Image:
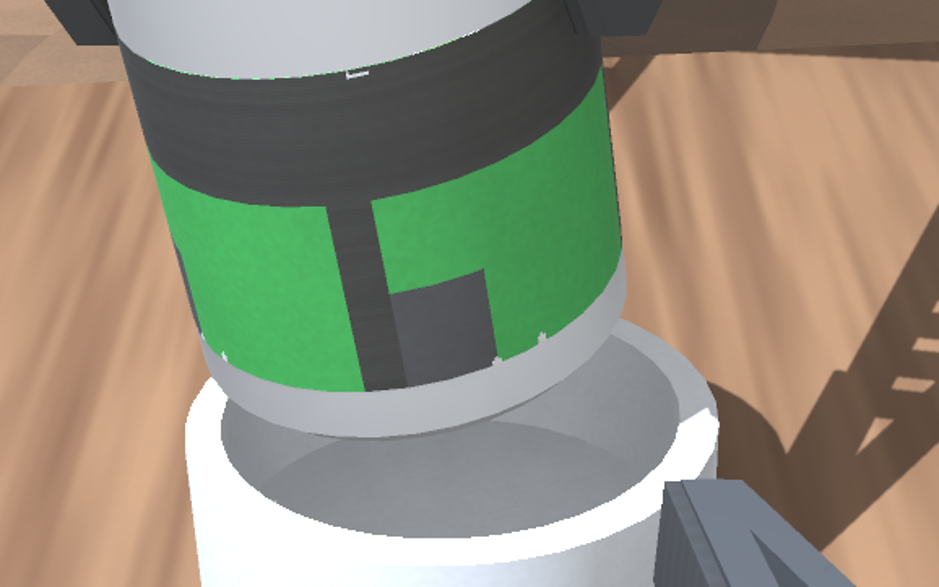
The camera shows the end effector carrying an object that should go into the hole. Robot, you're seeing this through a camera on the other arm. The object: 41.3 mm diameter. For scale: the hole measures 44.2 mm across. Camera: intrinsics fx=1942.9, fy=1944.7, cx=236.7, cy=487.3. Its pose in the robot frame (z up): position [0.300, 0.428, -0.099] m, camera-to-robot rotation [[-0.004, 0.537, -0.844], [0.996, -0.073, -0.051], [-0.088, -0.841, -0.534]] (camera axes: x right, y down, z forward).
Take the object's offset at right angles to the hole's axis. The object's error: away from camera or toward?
Away from the camera.
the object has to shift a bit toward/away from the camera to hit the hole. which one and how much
toward, 5.5 mm
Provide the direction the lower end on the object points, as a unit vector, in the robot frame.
[-0.09, 0.12, -0.99]
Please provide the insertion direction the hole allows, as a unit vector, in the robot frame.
[0.00, 0.00, -1.00]
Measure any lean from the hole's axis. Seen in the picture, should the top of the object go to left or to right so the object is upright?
right
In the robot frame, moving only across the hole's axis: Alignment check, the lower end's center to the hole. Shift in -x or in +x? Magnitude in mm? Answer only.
5.6 mm +x
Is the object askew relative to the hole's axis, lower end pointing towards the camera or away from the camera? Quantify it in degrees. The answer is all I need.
6° away
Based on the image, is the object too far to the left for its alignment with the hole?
Yes
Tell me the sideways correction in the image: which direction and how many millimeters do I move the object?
Right, 2.8 mm
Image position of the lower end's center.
[414, 323]
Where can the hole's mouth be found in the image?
[446, 411]
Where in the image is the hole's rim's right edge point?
[678, 400]
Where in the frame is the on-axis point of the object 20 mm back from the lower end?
[380, 143]
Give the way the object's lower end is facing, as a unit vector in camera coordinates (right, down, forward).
[0.21, 0.77, 0.60]
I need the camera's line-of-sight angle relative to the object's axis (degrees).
57
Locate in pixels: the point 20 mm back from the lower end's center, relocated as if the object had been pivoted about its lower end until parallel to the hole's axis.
[405, 131]
